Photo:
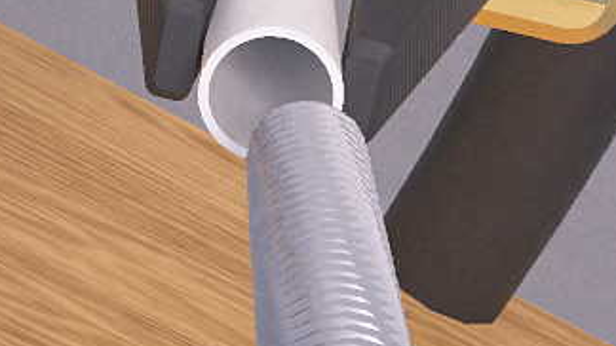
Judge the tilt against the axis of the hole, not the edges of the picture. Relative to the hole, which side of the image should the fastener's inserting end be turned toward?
Right
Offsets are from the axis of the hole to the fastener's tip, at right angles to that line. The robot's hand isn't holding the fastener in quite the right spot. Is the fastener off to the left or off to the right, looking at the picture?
It's off to the right.
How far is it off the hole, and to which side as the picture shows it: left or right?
4.6 mm to the right
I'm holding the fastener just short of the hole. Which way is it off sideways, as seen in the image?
Right.
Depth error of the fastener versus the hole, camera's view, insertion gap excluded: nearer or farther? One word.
farther
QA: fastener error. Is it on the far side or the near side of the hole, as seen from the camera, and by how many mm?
Far side, 3.5 mm
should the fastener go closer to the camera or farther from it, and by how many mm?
closer to the camera, 3.5 mm
